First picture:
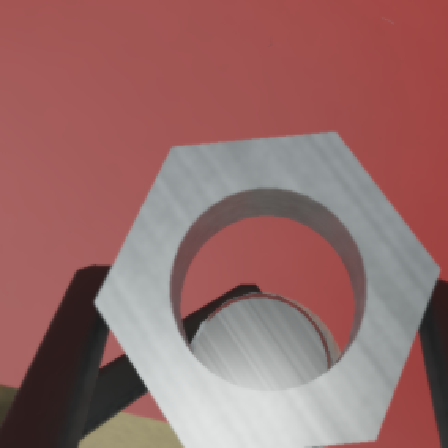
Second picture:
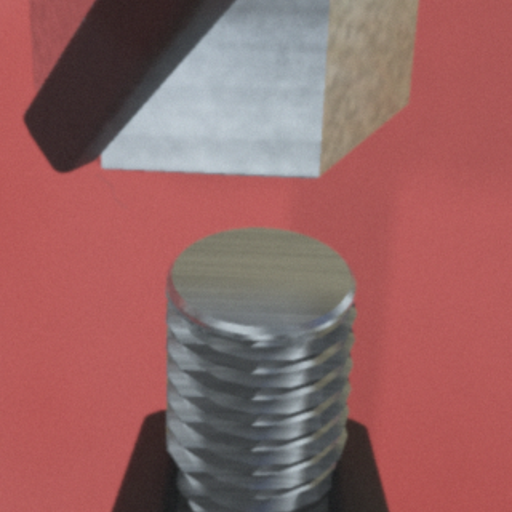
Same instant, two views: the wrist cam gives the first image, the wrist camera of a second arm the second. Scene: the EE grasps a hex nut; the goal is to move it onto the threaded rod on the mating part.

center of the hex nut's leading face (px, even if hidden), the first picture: (267, 303)
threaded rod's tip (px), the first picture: (259, 367)
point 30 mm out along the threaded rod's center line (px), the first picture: (258, 347)
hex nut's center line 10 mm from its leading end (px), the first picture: (267, 290)
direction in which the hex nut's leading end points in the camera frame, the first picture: [0.01, 0.39, 0.92]
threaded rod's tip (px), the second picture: (261, 273)
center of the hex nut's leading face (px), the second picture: (220, 99)
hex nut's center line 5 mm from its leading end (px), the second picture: (221, 40)
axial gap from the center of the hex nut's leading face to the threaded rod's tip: 13.7 mm
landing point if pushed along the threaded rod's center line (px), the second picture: (217, 247)
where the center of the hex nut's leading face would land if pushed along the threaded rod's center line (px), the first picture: (266, 317)
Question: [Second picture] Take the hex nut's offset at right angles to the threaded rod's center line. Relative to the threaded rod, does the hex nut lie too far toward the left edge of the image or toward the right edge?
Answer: It lies too far toward the left edge.
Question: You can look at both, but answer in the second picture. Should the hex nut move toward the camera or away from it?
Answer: toward
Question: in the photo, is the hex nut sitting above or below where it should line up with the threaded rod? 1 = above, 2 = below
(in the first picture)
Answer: 1
